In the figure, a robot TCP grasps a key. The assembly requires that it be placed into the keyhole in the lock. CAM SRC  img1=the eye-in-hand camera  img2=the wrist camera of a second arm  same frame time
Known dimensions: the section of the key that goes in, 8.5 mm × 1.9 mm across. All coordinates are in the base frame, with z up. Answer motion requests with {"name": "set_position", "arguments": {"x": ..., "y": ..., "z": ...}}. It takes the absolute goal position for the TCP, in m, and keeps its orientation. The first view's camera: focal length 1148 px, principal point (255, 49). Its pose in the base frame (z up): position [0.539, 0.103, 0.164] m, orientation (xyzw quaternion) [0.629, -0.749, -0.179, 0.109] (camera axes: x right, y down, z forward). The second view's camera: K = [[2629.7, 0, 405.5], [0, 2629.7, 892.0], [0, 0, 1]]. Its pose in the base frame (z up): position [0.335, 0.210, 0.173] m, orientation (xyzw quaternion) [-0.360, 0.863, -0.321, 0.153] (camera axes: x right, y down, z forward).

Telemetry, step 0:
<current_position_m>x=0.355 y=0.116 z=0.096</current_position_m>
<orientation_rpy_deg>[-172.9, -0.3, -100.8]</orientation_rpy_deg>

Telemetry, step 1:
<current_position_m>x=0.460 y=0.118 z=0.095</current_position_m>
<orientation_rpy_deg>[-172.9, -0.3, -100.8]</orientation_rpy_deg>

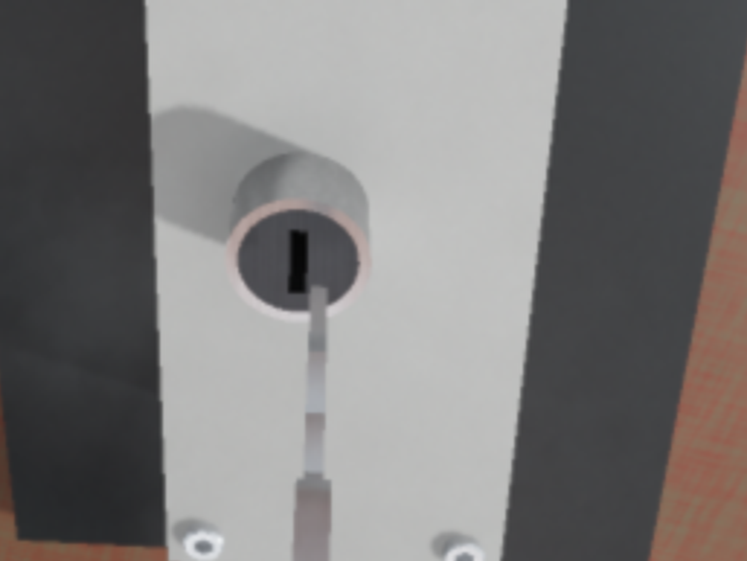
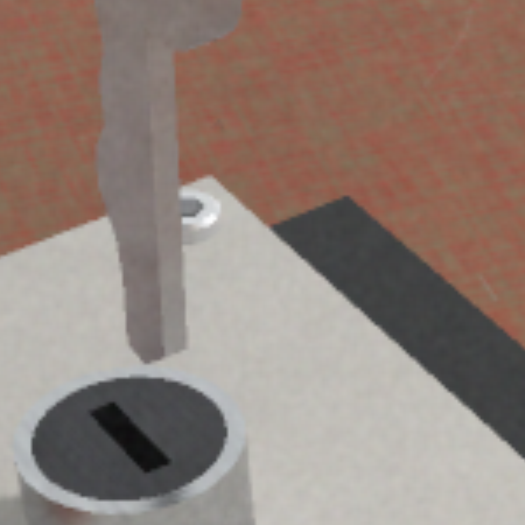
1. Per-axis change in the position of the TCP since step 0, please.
x=0.105 y=0.002 z=-0.001
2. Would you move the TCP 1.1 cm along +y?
{"name": "set_position", "arguments": {"x": 0.460, "y": 0.129, "z": 0.095}}
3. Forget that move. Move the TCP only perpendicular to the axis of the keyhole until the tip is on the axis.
{"name": "set_position", "arguments": {"x": 0.460, "y": 0.121, "z": 0.095}}
